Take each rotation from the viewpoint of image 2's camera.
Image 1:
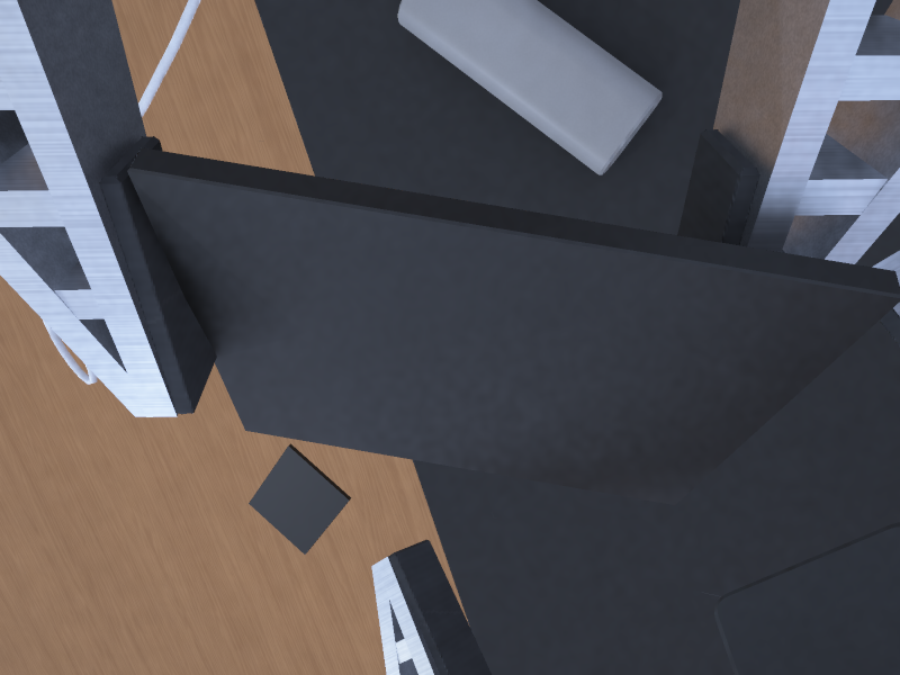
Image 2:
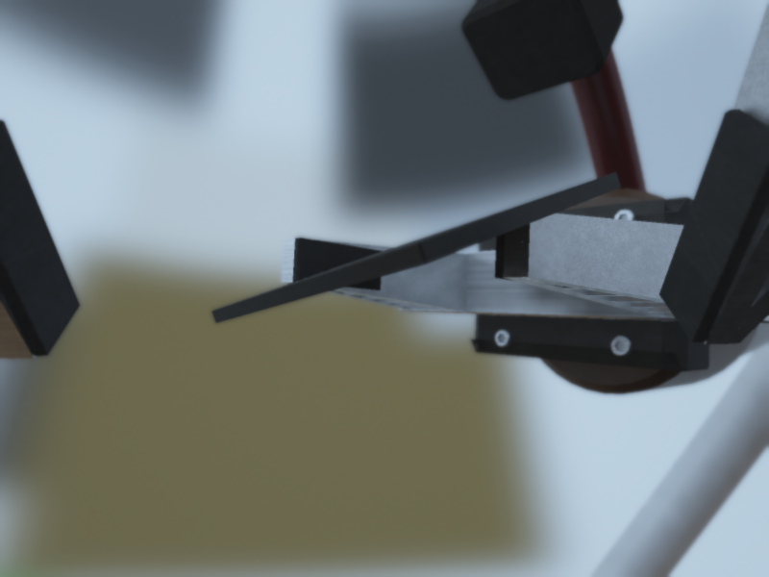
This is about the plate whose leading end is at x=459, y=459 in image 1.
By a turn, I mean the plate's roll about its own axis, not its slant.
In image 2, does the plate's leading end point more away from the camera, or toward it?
toward
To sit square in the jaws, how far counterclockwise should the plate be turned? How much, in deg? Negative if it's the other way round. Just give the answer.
-10
